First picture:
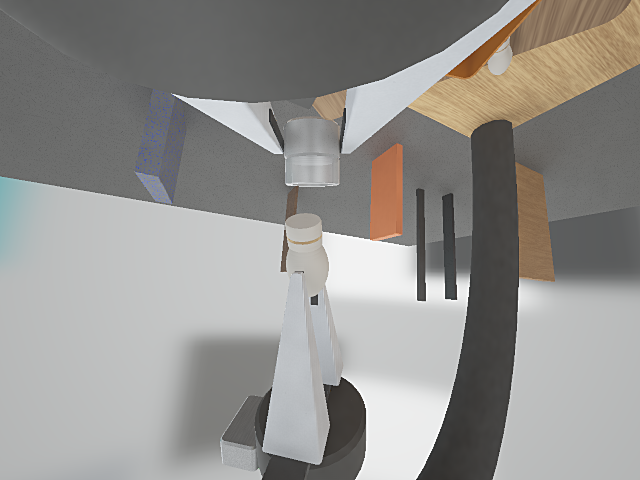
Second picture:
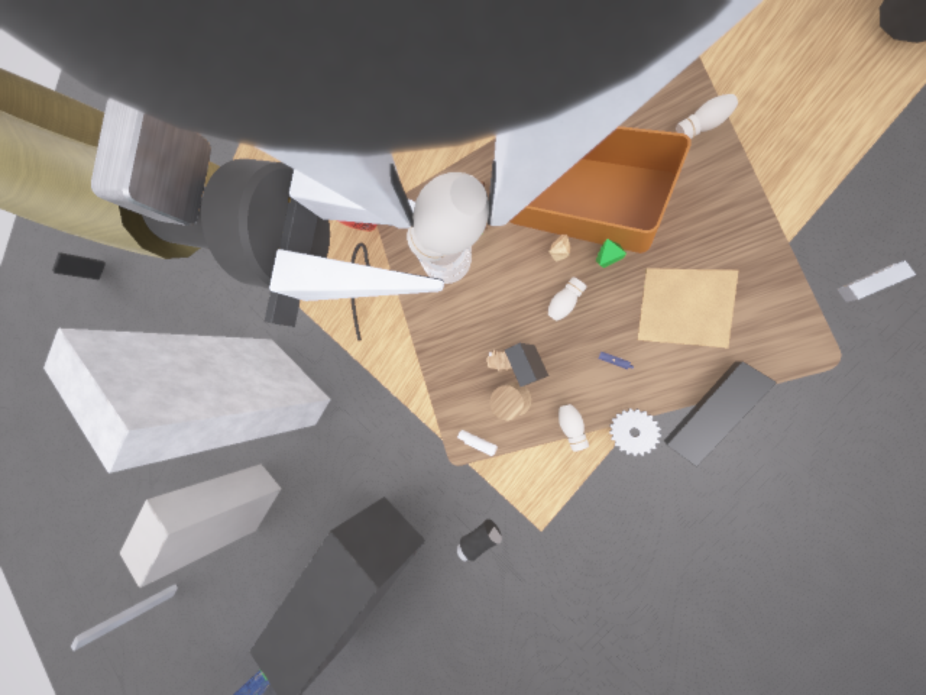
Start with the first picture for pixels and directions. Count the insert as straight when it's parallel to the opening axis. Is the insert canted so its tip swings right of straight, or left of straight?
Left
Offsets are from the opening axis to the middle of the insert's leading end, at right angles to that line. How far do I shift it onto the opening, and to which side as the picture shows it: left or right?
6.1 mm to the right
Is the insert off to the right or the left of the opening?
It's off to the left.
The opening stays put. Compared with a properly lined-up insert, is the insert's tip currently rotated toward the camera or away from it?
The tip is rotated 22° toward the camera.
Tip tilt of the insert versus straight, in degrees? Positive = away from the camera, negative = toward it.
-22°
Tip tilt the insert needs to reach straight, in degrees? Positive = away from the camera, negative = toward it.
+22°
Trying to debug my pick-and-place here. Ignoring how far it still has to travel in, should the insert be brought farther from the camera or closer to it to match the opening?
Farther
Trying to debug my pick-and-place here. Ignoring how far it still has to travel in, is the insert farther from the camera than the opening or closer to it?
Closer
